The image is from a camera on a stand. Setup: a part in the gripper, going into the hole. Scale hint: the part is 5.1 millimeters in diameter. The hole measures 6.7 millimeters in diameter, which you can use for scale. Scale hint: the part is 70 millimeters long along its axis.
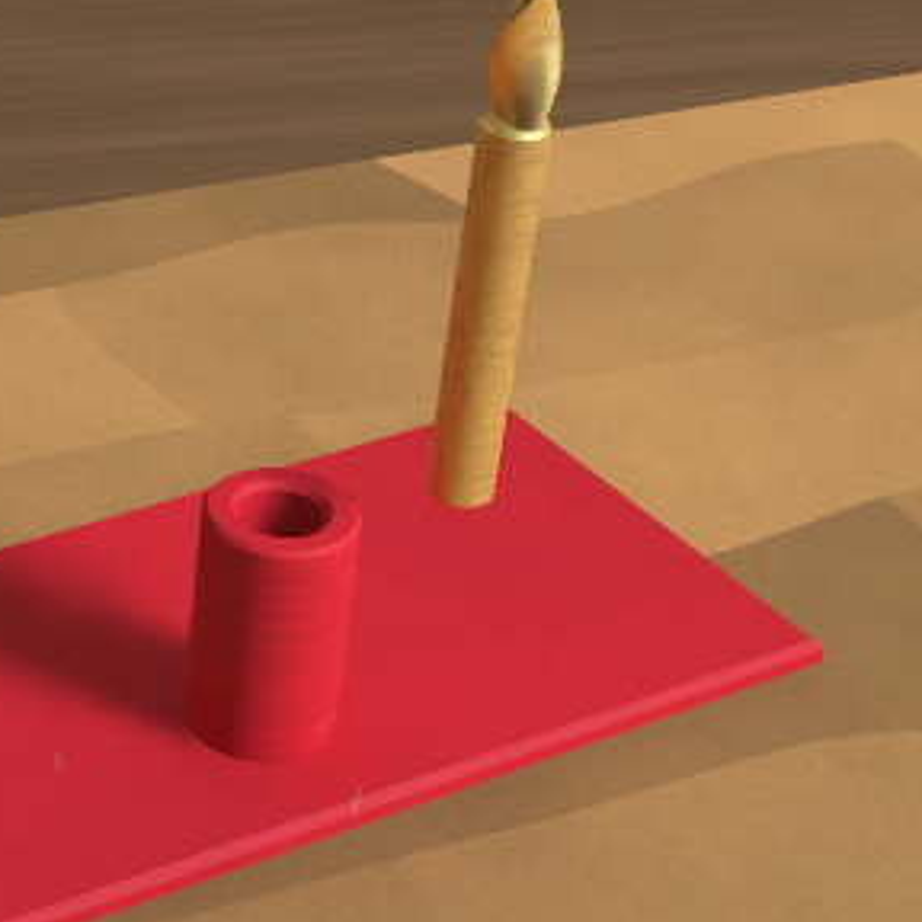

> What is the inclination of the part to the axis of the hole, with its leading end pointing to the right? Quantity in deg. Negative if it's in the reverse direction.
0
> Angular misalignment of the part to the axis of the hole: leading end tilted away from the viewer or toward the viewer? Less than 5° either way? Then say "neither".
neither
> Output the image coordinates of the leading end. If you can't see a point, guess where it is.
[458, 494]
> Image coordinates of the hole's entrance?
[281, 508]
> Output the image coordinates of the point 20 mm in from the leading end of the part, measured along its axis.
[494, 262]
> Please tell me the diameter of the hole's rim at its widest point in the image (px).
89
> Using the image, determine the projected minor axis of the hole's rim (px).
49
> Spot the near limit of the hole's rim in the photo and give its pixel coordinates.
[277, 532]
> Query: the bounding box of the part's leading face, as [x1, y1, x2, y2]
[431, 480, 485, 509]
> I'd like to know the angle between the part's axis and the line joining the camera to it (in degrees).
58
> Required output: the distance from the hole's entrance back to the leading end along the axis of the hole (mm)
1.4
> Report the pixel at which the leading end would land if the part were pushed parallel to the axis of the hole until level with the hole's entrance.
[456, 510]
